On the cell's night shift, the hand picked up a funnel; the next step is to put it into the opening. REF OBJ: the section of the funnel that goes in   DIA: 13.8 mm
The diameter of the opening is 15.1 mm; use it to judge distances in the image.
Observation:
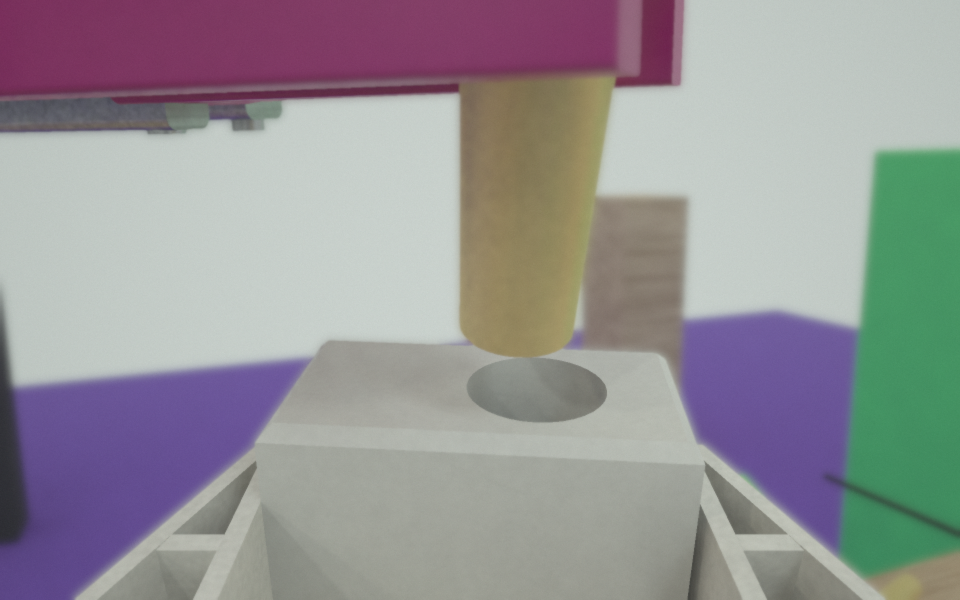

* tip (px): (516, 325)
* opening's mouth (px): (536, 387)
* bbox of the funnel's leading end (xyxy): [458, 297, 573, 357]
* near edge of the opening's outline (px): (536, 422)
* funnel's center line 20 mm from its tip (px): (533, 119)
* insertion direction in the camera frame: [-0.01, 0.94, 0.35]
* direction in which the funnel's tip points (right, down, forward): [-0.05, 0.87, 0.49]
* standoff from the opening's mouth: 9.5 mm
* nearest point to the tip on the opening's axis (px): (539, 305)
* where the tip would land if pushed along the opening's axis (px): (513, 412)
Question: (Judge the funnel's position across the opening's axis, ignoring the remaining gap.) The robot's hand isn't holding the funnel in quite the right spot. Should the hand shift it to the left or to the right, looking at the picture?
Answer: It should shift it to the right.
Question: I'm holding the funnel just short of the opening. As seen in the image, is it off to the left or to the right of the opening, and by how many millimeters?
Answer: To the left, 2.3 mm
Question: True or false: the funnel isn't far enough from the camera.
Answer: True
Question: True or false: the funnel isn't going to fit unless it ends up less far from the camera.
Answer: False
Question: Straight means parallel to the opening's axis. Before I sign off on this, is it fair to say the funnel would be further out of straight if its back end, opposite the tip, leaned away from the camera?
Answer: No
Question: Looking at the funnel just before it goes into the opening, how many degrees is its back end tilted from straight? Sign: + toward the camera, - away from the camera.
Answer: +8°
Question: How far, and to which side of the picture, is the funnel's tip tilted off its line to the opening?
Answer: 3° to the left
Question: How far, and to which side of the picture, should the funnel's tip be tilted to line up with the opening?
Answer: 3° to the right
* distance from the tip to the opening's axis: 6.2 mm
